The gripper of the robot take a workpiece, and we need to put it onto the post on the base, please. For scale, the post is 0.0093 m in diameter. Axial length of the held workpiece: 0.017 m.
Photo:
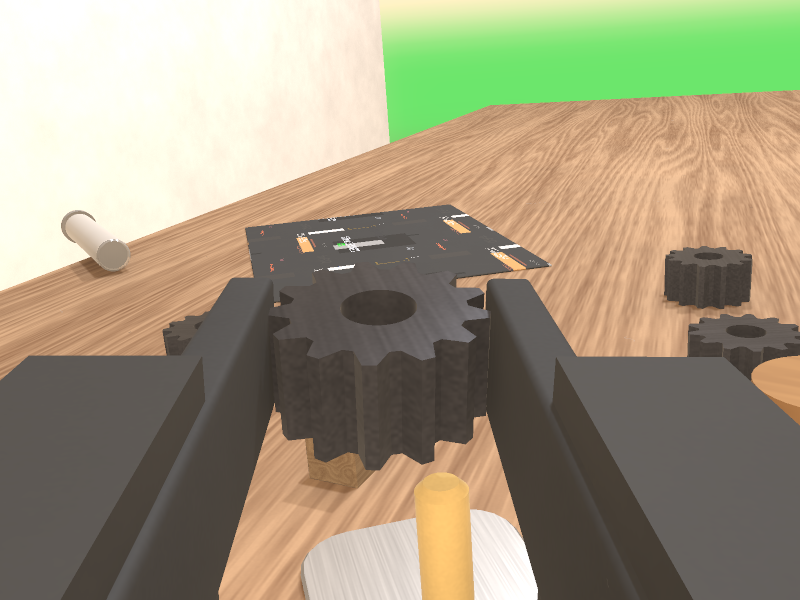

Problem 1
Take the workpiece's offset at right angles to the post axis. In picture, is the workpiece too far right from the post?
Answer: No

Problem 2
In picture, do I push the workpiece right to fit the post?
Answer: Yes

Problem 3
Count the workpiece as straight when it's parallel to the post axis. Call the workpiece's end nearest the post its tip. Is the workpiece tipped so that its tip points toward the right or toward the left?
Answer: Its tip points toward the left.

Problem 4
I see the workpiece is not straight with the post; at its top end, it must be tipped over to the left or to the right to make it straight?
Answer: It must be tipped to the left.

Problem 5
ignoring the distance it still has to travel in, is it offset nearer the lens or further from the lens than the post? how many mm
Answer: nearer the lens, 2.2 mm

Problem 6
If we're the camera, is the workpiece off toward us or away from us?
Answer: toward us

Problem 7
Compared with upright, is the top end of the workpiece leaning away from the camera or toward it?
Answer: toward

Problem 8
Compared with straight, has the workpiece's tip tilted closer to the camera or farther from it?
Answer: Farther from the camera.

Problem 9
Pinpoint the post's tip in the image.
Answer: (440, 481)

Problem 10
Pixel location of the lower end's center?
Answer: (381, 402)

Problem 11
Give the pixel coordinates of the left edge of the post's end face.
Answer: (422, 482)

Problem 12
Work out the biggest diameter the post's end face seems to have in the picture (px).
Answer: 36 px

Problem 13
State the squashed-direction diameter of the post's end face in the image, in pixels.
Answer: 19 px

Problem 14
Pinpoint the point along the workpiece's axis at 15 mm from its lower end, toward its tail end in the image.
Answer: (379, 320)

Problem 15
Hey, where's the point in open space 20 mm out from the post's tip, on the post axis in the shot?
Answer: (433, 371)

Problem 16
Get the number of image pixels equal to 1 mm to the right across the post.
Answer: 5.9

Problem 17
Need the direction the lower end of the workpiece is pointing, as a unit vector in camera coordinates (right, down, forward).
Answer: [0.01, 0.89, 0.45]

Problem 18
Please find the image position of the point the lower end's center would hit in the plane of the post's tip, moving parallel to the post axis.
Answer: (389, 492)
